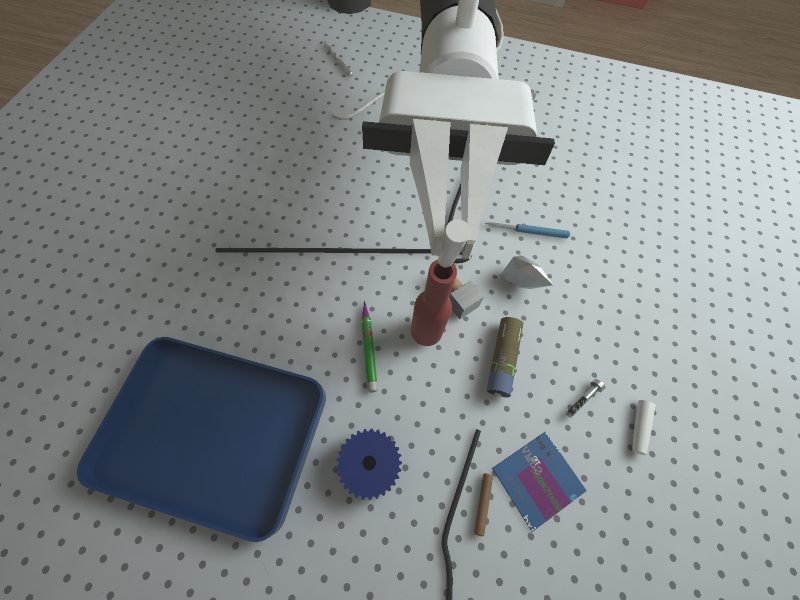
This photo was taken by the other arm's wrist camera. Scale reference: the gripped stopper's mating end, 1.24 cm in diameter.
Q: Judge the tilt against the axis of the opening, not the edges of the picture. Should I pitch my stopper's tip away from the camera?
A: No.

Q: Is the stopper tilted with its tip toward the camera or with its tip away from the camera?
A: It's tilted 9° with its tip away from the camera.

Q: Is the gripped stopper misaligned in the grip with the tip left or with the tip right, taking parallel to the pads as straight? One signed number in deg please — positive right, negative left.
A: -1

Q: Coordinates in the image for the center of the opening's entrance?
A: (443, 270)

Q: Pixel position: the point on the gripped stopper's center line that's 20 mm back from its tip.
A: (450, 247)

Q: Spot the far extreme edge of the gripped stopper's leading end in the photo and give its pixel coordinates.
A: (447, 252)

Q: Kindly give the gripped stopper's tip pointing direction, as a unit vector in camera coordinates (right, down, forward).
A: [-0.03, 0.25, 0.97]

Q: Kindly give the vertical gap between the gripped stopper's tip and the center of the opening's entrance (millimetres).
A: 10.5

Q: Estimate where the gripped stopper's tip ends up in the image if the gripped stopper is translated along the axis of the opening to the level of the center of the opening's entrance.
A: (443, 267)

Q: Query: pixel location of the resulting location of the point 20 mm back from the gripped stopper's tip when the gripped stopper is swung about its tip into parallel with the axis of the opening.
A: (450, 243)
